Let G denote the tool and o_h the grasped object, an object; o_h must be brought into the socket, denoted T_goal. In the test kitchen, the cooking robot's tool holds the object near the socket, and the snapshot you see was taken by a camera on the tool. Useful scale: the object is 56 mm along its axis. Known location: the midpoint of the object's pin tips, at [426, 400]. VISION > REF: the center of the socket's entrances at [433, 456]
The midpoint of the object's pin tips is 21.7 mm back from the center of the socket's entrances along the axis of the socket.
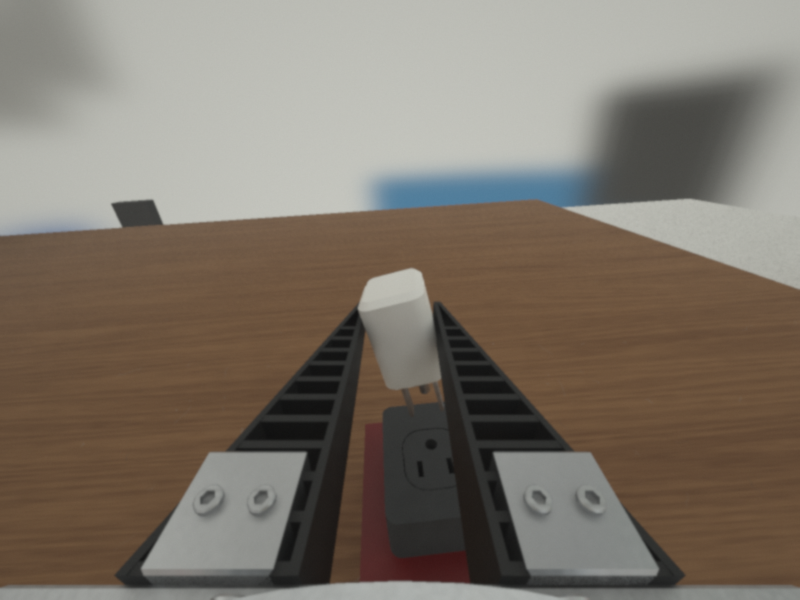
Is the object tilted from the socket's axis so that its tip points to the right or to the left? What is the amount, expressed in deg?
12° right
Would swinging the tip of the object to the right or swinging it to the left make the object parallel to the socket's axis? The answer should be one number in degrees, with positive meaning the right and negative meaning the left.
-12
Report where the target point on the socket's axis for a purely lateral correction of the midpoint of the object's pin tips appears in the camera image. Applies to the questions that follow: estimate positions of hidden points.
[432, 420]
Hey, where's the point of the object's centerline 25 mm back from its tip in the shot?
[411, 354]
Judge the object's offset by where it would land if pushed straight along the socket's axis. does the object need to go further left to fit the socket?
no
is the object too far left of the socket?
yes
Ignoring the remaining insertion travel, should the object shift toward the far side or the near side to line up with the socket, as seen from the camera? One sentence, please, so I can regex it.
It should shift toward the near side.
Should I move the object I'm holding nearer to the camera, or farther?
I should move it nearer.
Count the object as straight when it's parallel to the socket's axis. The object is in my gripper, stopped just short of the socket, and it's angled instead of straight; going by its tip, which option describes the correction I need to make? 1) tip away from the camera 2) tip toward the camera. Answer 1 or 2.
1
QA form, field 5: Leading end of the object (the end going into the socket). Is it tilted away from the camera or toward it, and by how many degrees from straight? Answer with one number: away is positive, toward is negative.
-2°
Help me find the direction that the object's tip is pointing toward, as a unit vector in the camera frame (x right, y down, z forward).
[0.27, 0.88, 0.39]
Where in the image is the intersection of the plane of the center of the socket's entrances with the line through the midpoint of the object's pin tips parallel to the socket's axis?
[427, 434]
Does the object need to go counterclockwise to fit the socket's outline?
Yes
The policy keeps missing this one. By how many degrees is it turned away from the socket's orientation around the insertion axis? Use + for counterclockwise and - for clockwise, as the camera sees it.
-5°
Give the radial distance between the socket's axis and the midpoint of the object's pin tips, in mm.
11
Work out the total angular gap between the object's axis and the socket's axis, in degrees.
12
